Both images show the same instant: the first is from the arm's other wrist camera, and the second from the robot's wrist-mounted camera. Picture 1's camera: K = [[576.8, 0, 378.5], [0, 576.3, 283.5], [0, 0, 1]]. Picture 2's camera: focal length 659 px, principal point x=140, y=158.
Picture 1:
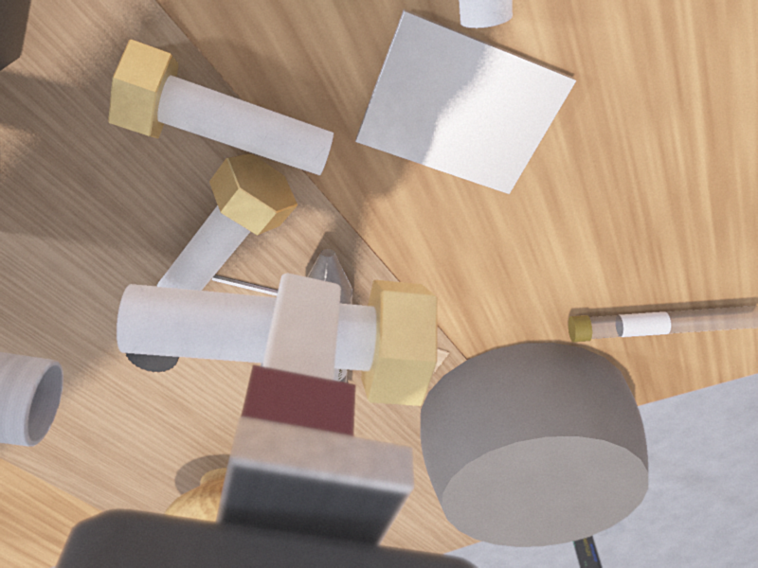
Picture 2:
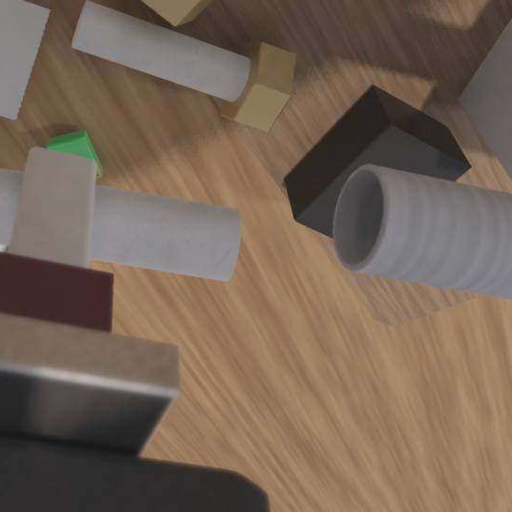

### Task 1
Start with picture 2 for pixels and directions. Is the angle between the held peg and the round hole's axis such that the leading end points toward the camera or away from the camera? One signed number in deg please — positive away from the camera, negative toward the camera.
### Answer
-4.7
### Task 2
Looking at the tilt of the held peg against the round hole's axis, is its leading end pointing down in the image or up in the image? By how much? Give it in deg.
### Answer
1.0° up
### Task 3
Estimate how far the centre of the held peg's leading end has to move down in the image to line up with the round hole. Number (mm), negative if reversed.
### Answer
-11.2
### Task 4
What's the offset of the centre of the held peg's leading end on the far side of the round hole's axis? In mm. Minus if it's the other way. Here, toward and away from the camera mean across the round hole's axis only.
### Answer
24.7
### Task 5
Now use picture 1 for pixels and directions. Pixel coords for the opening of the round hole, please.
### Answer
x=46, y=402
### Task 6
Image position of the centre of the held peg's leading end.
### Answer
x=127, y=318
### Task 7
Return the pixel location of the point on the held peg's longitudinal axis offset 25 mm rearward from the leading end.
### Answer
x=227, y=326
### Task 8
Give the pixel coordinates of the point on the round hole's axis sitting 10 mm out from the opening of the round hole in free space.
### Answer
x=86, y=408
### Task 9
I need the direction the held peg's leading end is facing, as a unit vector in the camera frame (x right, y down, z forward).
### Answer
[-0.98, -0.10, -0.15]
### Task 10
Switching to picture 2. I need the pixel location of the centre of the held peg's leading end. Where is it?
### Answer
x=231, y=244
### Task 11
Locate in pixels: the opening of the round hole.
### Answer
x=357, y=216
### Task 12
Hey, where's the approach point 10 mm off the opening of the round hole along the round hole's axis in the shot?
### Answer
x=312, y=208
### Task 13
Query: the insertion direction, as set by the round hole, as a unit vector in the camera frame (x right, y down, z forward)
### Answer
[0.97, 0.19, 0.14]
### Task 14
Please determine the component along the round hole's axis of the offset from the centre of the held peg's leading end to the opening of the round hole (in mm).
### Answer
17.7
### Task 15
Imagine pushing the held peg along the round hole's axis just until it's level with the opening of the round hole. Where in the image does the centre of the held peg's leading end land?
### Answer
x=300, y=257
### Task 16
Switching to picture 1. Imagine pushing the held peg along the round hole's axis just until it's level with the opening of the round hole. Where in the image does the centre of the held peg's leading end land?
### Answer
x=53, y=306
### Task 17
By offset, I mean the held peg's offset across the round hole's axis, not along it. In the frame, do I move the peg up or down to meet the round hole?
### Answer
down
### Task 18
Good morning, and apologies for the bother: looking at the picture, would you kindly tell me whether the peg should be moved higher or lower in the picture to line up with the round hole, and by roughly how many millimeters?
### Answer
Lower, by 24.3 mm
